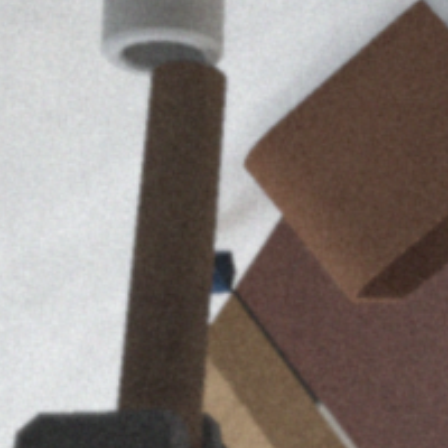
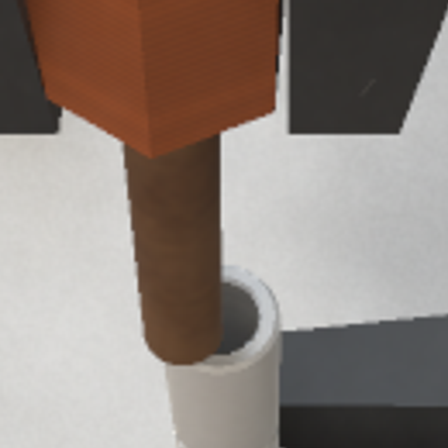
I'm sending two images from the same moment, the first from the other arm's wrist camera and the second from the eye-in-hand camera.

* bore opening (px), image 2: (218, 315)
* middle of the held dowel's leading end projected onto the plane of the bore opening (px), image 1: (189, 69)
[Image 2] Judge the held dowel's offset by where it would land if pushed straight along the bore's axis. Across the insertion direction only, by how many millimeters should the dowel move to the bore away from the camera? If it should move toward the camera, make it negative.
+1.5 mm
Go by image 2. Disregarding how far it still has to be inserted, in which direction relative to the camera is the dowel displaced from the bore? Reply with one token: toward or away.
toward
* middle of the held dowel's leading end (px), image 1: (189, 73)
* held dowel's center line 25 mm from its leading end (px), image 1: (160, 400)
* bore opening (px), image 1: (162, 57)
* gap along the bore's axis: 0.3 mm
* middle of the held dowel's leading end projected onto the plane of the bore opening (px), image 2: (183, 335)
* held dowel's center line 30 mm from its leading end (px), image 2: (165, 51)
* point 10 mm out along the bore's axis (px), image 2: (213, 245)
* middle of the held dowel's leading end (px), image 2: (183, 333)
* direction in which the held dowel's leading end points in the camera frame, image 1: [0.06, -0.94, 0.34]
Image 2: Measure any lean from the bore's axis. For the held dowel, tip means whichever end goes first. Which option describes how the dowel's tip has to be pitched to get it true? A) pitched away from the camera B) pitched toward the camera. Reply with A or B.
A
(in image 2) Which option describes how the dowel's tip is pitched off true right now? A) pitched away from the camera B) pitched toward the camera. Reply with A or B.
B
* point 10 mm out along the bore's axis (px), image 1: (159, 183)
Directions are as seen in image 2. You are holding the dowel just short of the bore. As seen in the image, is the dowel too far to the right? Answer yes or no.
No
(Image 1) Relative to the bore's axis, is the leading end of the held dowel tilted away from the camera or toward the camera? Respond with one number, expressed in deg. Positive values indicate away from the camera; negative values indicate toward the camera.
0.7
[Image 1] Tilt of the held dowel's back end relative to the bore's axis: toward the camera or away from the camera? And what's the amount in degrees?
toward, 0.7 deg
